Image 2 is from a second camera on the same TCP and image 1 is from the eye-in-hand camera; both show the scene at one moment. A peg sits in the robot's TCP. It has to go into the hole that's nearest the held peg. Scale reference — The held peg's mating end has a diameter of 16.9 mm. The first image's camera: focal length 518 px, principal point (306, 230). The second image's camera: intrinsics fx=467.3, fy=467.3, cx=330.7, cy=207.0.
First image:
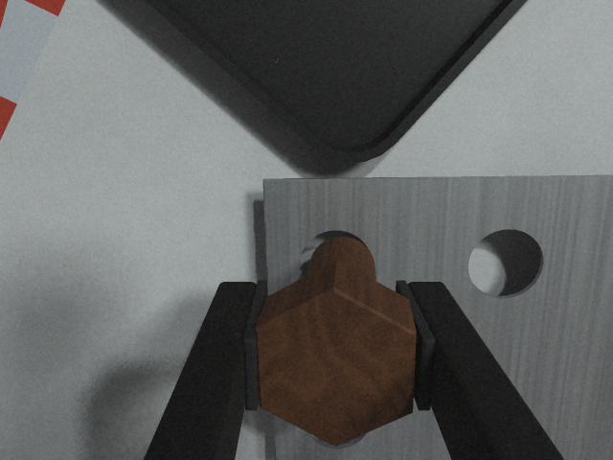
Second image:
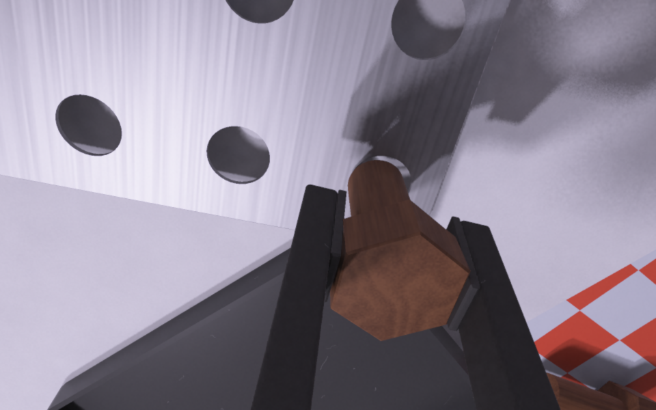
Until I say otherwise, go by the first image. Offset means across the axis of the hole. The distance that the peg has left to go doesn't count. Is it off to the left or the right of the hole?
right
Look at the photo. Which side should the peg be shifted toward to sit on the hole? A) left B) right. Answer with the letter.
A
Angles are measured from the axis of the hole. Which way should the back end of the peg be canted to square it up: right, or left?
It should be canted right.
